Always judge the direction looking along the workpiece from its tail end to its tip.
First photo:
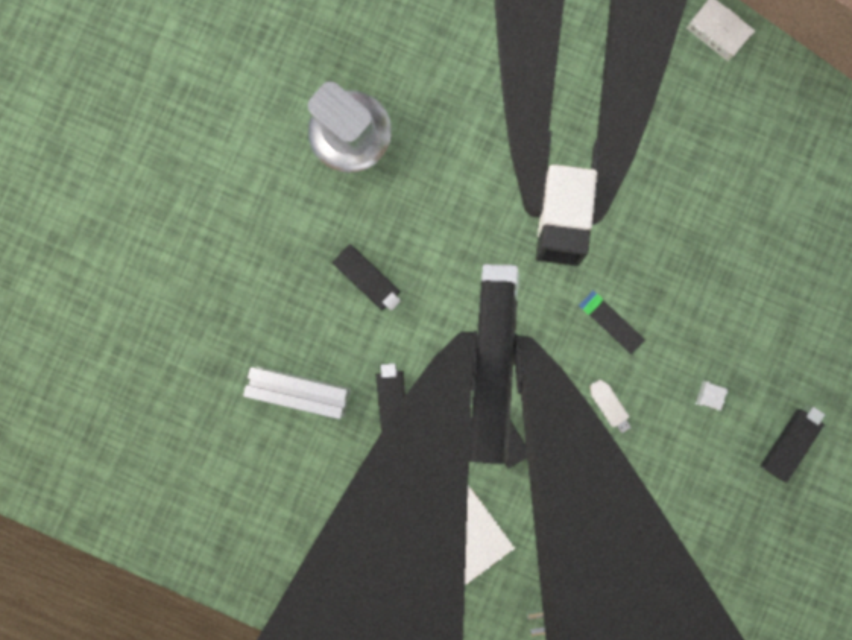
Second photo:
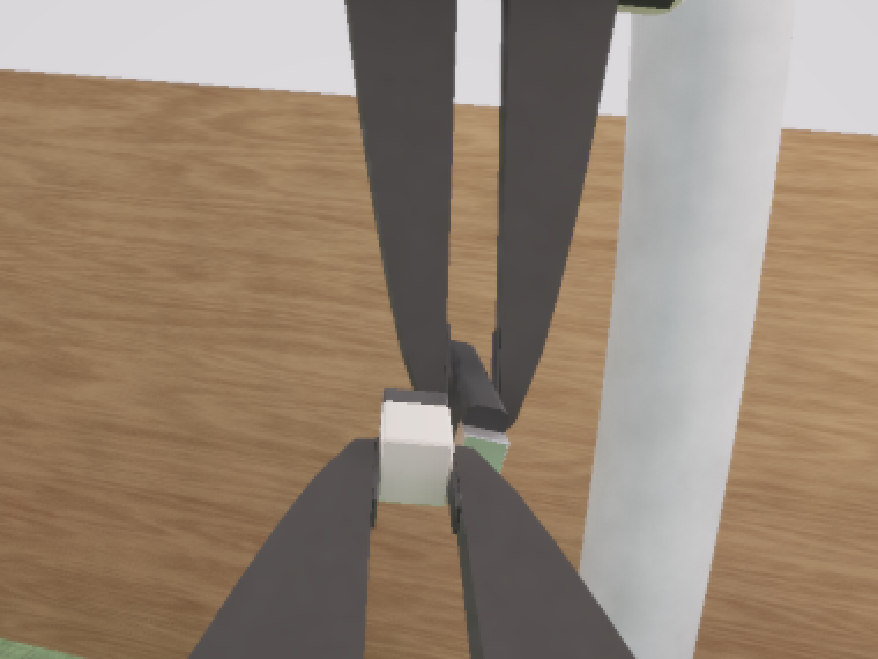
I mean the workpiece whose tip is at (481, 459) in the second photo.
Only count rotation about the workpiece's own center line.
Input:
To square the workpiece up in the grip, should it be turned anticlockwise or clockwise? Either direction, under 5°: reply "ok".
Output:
Clockwise
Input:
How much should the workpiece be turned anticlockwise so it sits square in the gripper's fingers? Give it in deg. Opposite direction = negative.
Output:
-10
